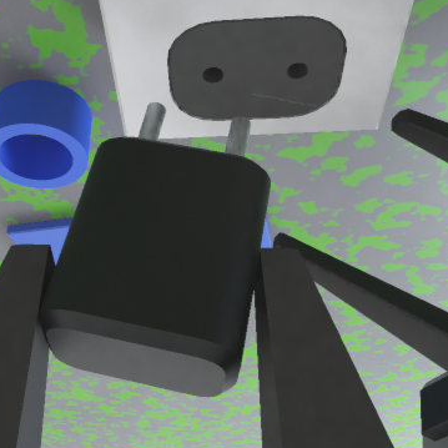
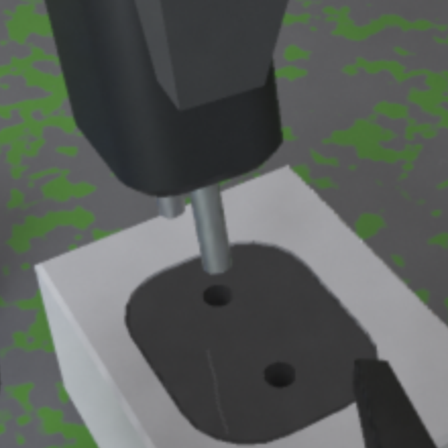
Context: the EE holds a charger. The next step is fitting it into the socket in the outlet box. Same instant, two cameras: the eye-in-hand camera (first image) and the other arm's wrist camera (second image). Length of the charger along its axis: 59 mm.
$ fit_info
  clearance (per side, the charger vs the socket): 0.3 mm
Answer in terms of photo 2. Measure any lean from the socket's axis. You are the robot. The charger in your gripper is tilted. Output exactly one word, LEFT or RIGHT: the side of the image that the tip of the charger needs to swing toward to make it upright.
LEFT
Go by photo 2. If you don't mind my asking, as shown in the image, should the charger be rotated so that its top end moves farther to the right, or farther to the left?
Its top end should move 5° farther to the right.
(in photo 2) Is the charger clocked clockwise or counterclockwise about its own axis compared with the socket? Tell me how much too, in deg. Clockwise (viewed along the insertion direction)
5° clockwise
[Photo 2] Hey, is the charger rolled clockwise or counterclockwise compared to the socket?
clockwise
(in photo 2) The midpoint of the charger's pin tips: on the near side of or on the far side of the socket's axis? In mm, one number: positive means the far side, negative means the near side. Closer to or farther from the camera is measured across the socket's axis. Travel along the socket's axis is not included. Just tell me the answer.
11
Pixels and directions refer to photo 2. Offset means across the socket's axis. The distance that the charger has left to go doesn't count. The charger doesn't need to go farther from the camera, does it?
No, it doesn't.
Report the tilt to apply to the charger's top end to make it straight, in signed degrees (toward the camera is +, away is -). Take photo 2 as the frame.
+11°
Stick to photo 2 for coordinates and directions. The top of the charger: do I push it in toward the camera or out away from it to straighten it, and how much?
In toward the camera, 11 degrees
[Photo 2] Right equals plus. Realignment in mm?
7 mm
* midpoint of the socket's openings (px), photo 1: (255,73)
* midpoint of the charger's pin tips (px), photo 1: (199,114)
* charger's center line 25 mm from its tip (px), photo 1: (175,205)
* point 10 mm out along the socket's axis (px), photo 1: (258,105)
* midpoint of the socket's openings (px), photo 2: (247,333)
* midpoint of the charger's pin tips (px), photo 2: (194,239)
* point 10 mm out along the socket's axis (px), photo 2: (245,287)
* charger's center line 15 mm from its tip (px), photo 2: (177,152)
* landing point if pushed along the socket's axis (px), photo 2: (198,286)
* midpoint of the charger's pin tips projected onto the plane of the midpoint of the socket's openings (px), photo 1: (198,81)
